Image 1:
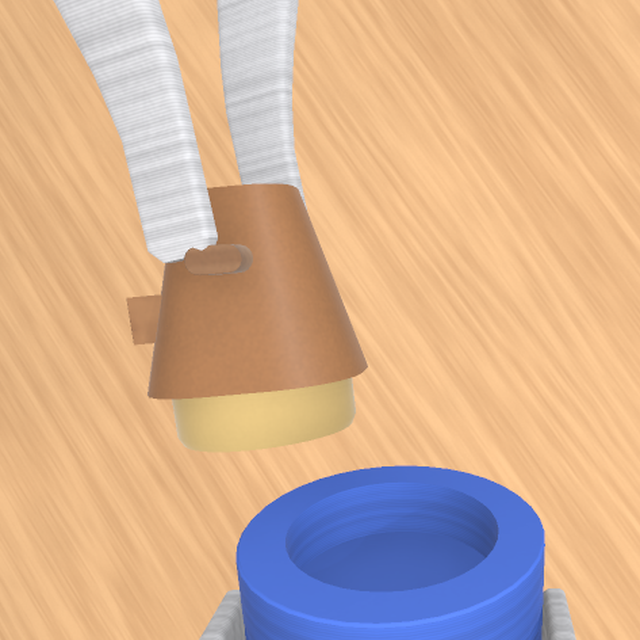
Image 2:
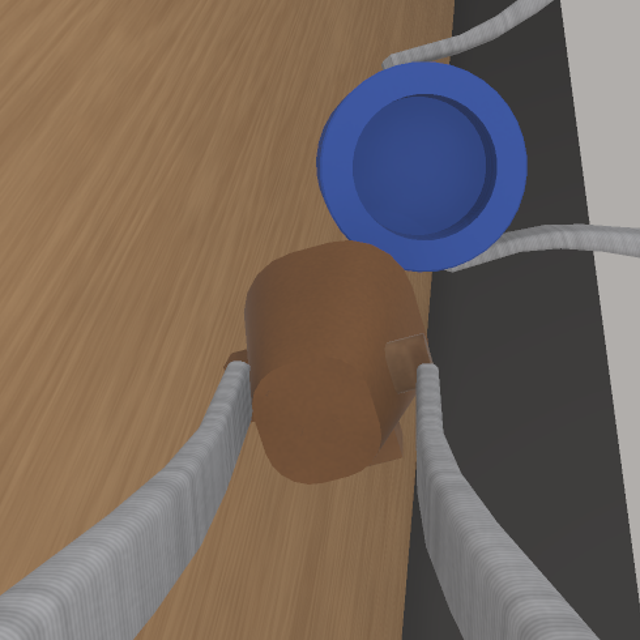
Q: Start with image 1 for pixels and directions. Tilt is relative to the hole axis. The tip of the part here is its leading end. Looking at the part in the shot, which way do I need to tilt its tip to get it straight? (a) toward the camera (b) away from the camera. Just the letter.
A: b
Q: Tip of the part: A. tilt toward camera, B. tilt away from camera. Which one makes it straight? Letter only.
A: B
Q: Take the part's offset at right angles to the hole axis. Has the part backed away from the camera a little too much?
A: Yes
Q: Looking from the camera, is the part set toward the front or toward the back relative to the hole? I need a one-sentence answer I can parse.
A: It is set toward the back.
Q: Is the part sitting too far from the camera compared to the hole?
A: Yes
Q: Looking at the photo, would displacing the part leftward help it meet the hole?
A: No
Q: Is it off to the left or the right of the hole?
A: left
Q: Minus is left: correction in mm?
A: 17.8 mm
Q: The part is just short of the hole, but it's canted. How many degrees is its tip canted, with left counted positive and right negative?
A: -3°
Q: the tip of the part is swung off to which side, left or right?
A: right
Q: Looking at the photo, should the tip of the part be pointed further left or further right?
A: It should be pointed further left.
